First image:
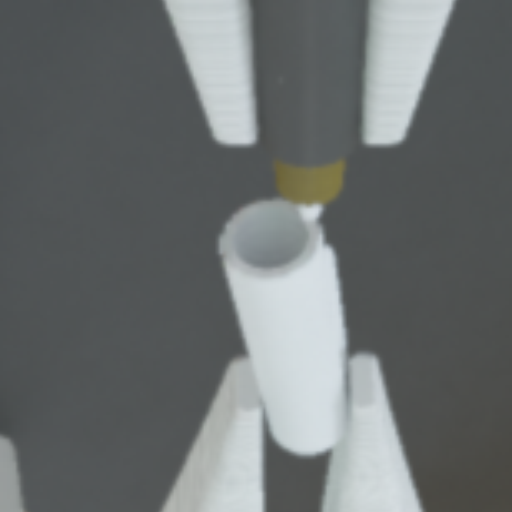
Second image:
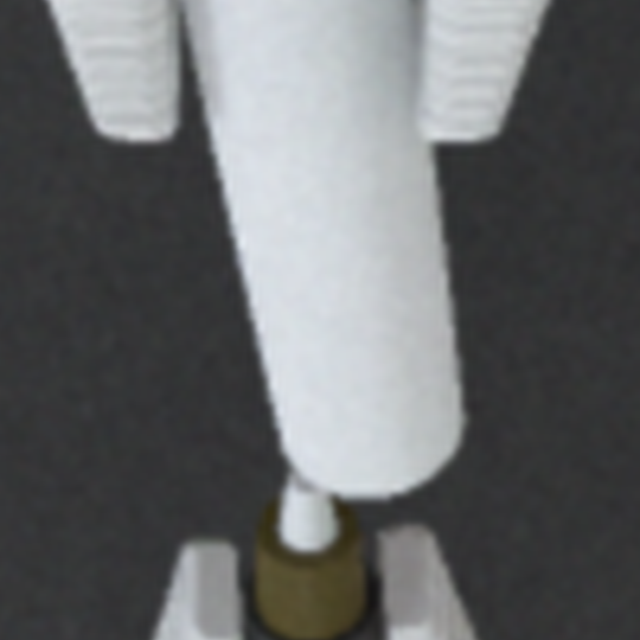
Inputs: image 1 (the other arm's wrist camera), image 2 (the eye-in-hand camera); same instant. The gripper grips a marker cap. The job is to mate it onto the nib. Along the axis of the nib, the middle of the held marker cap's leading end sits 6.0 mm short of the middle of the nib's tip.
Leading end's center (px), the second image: (372, 425)
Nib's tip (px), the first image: (309, 210)
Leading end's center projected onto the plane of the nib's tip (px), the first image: (269, 210)
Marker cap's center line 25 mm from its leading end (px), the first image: (291, 337)

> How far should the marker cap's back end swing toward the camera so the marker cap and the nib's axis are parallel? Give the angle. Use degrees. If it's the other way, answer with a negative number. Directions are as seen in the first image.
-3

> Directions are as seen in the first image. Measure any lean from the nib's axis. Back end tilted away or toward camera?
toward
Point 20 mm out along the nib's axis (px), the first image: (309, 293)
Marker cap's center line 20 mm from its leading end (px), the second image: (342, 249)
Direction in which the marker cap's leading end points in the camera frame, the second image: [0.12, 0.61, 0.78]
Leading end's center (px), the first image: (270, 237)
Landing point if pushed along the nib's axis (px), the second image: (372, 474)

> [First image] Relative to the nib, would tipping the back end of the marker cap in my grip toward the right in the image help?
No

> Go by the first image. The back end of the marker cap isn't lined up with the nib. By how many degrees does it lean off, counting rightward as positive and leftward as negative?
+6°
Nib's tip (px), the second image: (305, 478)
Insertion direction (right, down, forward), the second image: [0.02, 0.66, 0.75]

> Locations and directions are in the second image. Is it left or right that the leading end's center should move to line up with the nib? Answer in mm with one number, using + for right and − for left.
-5

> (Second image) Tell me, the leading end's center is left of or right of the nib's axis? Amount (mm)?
Right, 5 mm
